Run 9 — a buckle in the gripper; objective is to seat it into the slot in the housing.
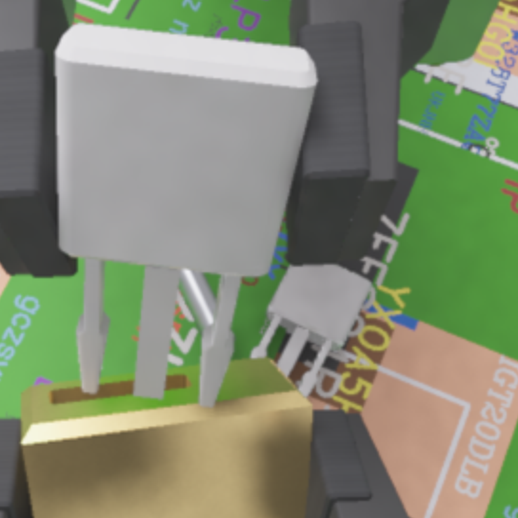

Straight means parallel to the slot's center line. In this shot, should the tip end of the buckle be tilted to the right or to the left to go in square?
It should be tilted to the right.

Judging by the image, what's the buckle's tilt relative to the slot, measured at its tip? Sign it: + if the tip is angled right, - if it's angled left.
-7°

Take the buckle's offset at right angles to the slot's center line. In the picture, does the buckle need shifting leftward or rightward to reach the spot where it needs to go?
It needs shifting leftward.

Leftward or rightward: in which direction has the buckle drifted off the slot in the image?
Rightward

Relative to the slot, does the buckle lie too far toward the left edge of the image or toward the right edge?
It lies too far toward the right edge.

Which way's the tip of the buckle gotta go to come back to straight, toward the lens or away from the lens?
Toward

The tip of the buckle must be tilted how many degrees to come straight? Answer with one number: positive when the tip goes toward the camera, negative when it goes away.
+21°

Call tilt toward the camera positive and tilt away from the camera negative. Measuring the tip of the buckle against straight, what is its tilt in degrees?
-21°

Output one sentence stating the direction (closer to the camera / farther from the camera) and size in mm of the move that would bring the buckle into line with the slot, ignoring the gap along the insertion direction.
Move it 6 mm farther from the camera.

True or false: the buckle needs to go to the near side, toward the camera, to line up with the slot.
False

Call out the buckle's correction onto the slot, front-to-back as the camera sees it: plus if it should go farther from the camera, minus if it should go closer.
+6 mm

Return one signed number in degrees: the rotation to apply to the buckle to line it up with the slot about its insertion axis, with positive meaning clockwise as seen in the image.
-14
